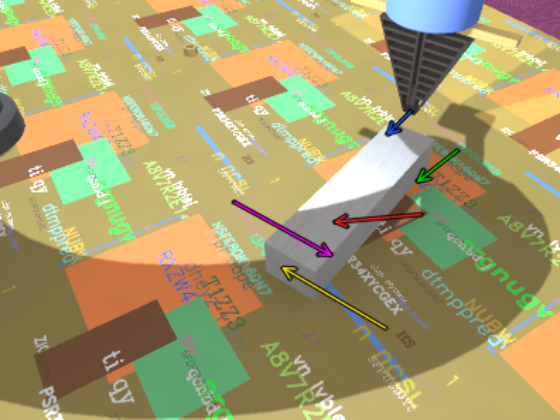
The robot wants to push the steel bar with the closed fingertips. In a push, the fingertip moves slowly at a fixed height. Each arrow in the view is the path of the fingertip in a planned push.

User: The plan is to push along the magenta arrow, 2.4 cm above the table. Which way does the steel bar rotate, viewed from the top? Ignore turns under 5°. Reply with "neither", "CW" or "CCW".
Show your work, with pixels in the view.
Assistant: The push goes from (234, 202) to (330, 254).
In the view, it goes mostly right.
The center of mass is at (356, 201). Projected to the push's height, it's at (357, 190).
The push's line passes below the center of mass.
Pushing right, below the center of mass, turns it counterclockwise.
Answer: CCW
